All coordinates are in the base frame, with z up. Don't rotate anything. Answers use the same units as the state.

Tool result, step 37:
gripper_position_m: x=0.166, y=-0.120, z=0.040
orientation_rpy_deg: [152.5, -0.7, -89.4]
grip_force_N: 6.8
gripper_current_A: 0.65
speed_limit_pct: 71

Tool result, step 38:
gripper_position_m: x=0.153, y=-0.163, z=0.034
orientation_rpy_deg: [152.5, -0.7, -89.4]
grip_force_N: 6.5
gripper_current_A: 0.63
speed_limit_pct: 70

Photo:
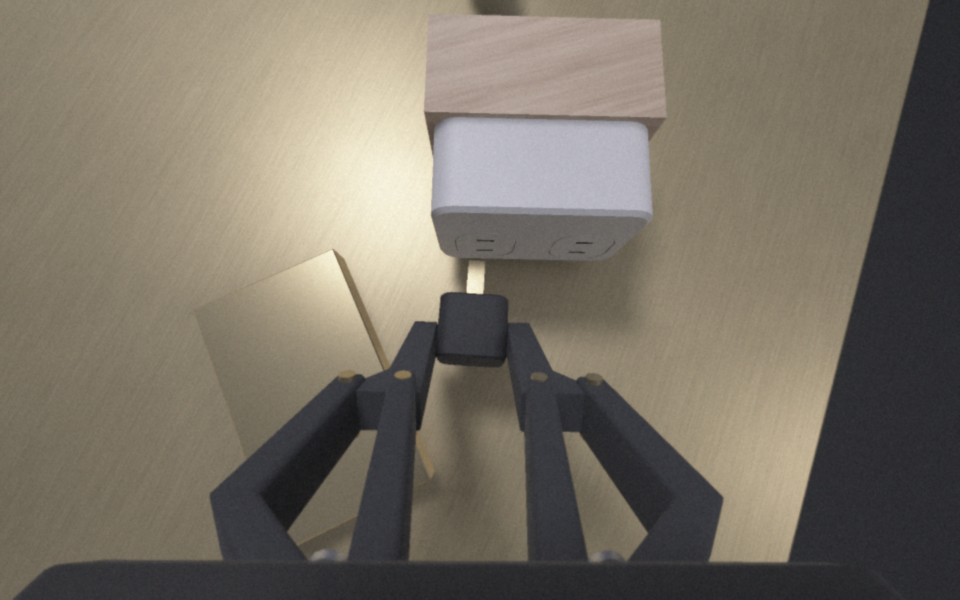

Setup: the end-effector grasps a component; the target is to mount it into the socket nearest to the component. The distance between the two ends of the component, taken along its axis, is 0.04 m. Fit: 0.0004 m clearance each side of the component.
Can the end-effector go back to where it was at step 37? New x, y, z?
x=0.166, y=-0.120, z=0.040
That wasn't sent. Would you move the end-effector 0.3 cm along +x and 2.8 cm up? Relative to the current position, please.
x=0.003, y=0.000, z=0.028
